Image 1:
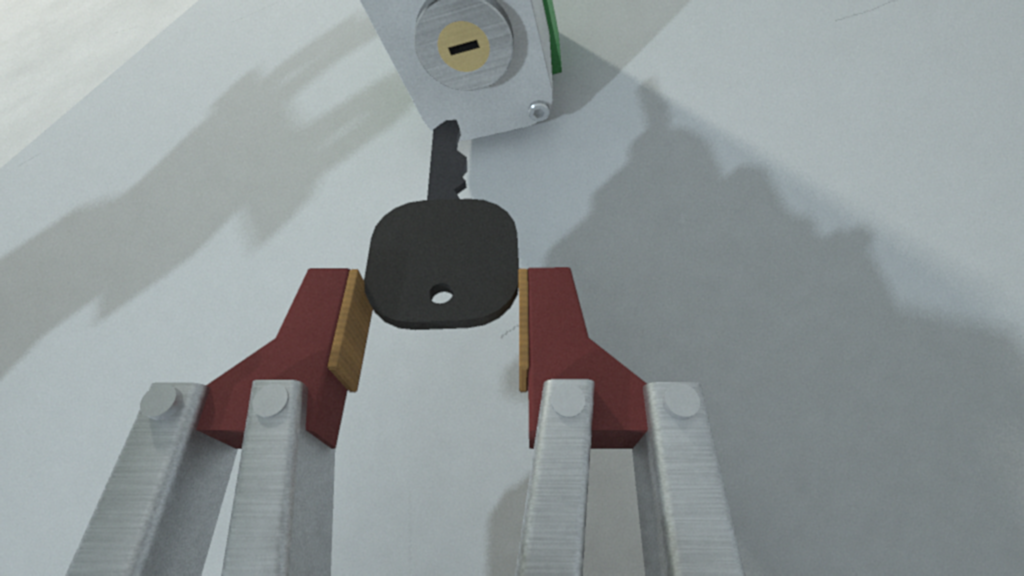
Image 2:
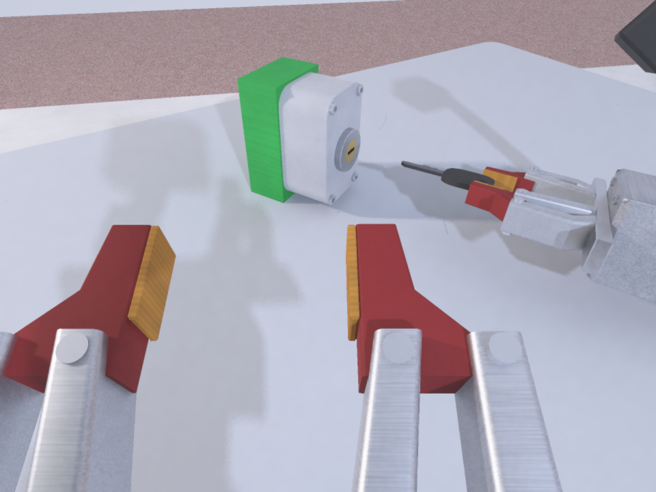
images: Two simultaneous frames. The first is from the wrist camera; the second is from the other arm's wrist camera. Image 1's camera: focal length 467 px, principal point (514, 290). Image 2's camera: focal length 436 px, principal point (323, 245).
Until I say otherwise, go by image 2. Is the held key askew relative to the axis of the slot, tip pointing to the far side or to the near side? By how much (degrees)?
near side, 2°
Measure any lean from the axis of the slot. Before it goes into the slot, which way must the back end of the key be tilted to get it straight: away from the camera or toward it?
The back end must be tilted 2° toward the camera.
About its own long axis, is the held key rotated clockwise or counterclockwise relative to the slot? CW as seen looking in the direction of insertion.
clockwise
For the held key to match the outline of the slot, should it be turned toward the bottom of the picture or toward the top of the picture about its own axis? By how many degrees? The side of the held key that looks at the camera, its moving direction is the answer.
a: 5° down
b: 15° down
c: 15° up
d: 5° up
b
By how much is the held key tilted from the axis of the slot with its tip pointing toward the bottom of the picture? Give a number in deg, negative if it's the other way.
1
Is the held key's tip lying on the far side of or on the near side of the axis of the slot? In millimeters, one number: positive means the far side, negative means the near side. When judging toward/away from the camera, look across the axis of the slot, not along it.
-1
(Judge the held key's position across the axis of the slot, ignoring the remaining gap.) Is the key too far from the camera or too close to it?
Too close to the camera, by 1 mm.
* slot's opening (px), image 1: (463, 47)
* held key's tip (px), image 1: (451, 123)
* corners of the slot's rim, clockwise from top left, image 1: (447, 47), (477, 39), (479, 47), (450, 55)
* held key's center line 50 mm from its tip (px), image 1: (440, 319)
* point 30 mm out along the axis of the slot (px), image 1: (455, 121)
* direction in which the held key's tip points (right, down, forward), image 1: [-0.04, -0.84, 0.54]
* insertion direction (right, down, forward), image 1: [0.00, -0.84, 0.54]
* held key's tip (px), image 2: (401, 162)
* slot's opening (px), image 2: (350, 151)
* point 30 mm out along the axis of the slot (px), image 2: (397, 164)
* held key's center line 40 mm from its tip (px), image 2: (472, 181)
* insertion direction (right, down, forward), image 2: [-0.86, -0.33, 0.38]
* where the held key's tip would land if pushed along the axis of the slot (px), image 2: (351, 148)
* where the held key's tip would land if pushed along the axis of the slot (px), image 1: (461, 41)
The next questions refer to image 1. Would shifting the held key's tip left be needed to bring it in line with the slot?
no
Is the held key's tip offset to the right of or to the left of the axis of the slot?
left
